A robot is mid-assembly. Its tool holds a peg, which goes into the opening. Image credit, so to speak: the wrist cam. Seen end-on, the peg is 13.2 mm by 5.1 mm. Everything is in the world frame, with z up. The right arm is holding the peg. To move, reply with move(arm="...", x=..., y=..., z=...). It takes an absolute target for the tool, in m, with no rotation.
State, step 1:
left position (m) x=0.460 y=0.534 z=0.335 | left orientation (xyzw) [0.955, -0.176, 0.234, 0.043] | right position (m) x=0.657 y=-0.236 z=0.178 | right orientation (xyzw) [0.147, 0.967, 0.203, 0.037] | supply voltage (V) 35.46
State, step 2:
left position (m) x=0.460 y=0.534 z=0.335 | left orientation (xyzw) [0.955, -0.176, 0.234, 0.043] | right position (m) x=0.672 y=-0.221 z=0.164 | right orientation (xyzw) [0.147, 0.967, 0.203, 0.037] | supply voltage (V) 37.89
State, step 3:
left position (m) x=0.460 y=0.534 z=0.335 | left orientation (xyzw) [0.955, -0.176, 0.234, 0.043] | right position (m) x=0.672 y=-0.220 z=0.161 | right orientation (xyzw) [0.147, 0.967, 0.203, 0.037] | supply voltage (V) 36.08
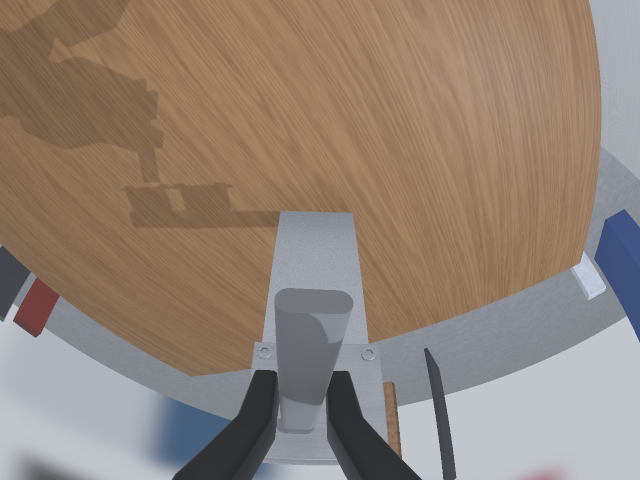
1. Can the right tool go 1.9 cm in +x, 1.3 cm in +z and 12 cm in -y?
move(arm="right", x=0.691, y=-0.340, z=0.174)

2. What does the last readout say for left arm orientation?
[0.955, -0.176, 0.234, 0.043]

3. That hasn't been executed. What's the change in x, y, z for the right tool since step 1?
x=0.015 y=0.016 z=-0.017
